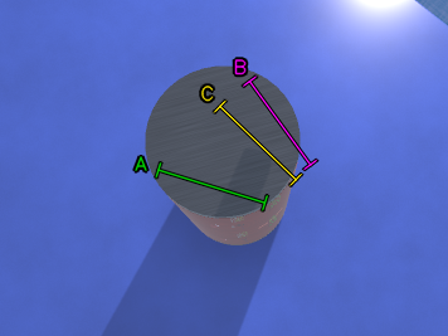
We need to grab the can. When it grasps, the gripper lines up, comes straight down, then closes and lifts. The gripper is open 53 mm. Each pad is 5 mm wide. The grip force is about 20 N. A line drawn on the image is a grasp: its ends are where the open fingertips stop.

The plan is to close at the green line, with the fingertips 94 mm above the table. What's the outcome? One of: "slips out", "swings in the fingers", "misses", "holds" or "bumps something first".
bumps something first
